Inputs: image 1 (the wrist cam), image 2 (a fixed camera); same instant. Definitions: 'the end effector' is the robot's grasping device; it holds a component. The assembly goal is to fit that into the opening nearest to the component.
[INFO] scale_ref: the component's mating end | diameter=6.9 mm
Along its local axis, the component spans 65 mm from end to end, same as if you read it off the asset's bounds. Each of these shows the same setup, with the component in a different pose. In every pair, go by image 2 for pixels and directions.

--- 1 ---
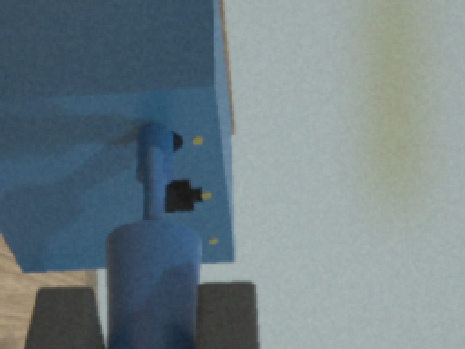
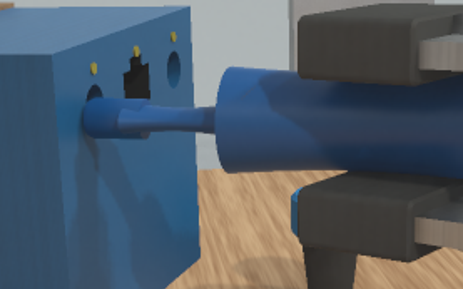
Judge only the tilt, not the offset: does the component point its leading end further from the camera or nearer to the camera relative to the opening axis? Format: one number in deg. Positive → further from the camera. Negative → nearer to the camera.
-2

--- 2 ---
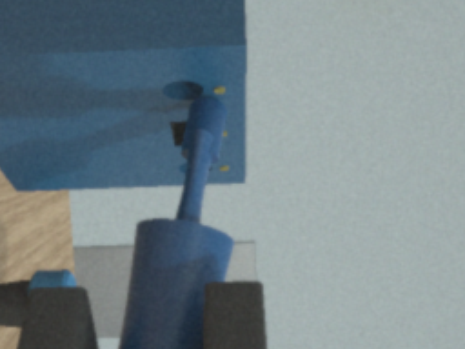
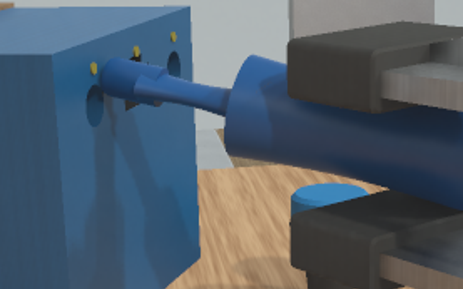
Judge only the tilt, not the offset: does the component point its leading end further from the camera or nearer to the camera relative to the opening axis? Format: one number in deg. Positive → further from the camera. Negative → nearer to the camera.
-2
